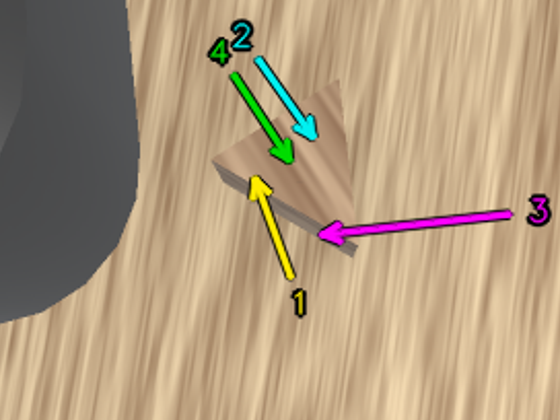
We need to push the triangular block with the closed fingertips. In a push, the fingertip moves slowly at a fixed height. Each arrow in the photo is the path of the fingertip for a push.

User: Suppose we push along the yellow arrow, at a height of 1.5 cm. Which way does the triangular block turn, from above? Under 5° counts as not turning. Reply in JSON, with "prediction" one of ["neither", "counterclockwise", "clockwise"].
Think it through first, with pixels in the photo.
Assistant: The push goes from (290, 276) to (255, 179).
In the photo, it goes mostly up.
The center of mass is at (303, 172).
The push's line passes left of the center of mass.
Pushing up, left of the center of mass, turns it clockwise.
Answer: {"prediction": "clockwise"}
